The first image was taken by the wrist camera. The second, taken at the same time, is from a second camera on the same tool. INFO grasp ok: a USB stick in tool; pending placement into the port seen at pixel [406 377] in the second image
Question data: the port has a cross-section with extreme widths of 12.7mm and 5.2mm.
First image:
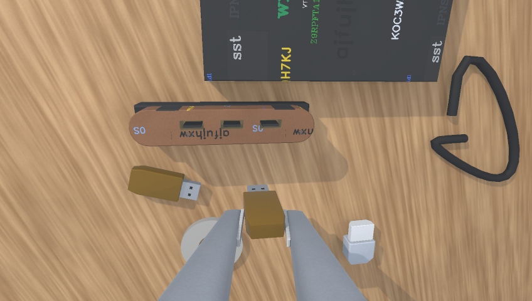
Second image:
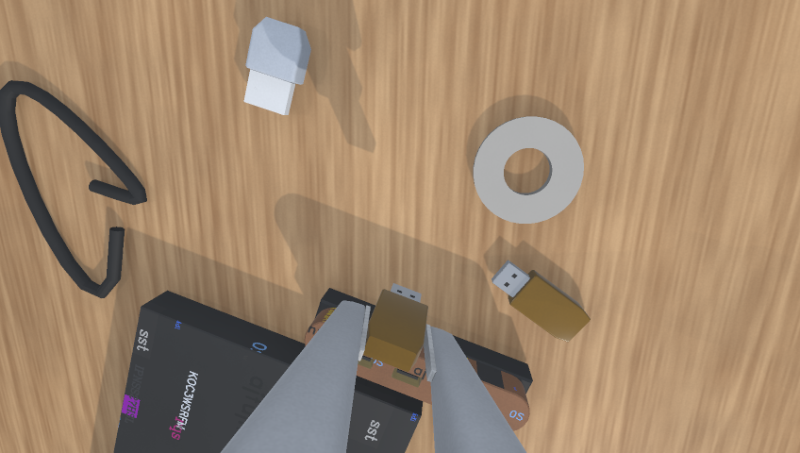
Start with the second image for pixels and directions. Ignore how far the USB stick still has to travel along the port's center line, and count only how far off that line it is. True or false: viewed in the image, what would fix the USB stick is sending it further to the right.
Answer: True
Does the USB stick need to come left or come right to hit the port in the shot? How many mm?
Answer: Right, 7.6 mm
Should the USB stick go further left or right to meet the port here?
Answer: right
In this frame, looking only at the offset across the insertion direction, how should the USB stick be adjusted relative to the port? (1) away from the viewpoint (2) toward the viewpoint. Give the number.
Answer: 1
